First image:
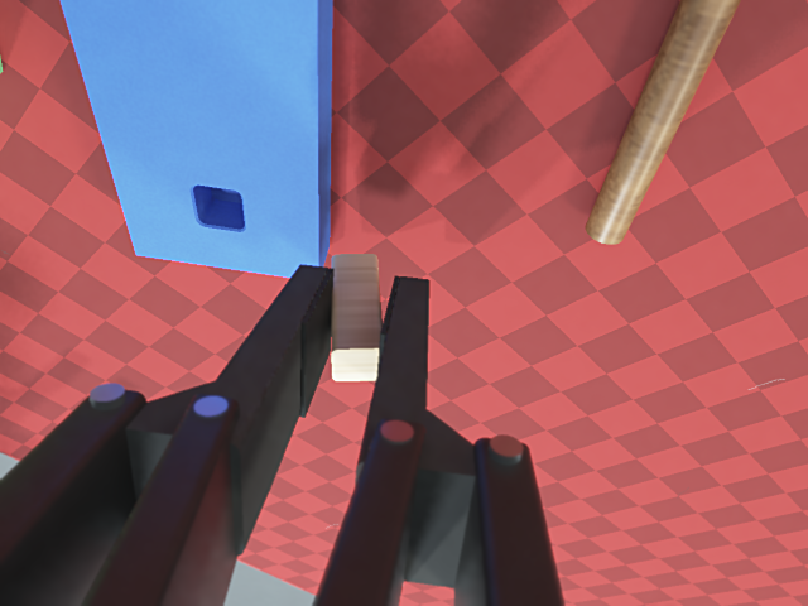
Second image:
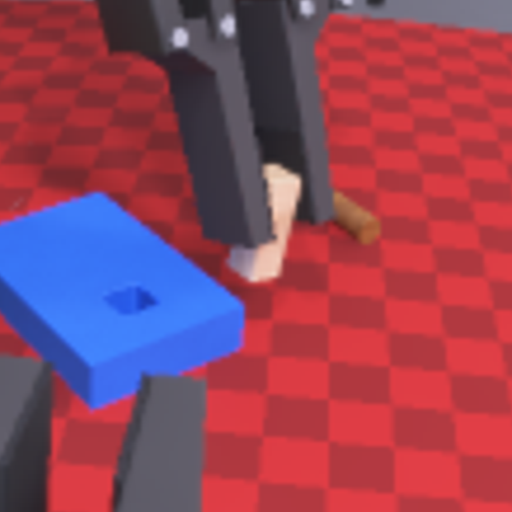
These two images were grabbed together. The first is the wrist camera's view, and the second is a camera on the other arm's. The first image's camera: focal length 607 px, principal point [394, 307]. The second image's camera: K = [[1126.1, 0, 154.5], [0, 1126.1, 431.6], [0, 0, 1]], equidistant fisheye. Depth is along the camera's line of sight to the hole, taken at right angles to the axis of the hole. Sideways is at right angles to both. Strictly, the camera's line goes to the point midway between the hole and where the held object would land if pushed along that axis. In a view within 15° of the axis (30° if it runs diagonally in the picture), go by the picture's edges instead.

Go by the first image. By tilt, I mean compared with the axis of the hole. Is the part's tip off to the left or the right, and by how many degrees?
The left, 10°

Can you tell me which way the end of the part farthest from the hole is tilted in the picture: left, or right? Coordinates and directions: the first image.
Right

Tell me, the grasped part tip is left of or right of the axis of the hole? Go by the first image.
Right

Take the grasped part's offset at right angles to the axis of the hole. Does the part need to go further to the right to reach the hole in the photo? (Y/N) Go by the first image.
N

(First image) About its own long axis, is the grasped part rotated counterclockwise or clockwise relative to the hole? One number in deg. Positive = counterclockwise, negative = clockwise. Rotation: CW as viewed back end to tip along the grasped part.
2

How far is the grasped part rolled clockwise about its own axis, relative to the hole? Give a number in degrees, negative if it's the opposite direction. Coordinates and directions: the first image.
-2
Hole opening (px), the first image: [218, 209]
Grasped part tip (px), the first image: [354, 270]
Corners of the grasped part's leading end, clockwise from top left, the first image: [331, 254], [377, 253], [376, 286], [332, 287]
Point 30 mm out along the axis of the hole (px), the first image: [172, 296]
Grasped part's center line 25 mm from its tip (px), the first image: [357, 348]
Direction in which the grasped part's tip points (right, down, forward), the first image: [-0.07, -0.73, 0.68]
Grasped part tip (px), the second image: [252, 269]
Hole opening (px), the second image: [130, 298]
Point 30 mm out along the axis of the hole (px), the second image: [130, 204]
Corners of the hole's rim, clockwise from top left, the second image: [101, 295], [136, 282], [160, 302], [124, 315]
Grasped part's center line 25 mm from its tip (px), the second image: [272, 189]
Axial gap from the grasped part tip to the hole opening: 3.3 mm
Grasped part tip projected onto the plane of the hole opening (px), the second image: [252, 279]
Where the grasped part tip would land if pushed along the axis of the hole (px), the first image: [356, 262]

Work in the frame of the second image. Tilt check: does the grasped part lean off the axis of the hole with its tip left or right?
Left

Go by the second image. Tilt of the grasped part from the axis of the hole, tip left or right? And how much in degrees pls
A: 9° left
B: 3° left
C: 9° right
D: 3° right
A

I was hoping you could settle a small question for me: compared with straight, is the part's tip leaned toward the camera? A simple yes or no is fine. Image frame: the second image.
Yes

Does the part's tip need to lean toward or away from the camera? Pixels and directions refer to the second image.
It needs to lean away from the camera.
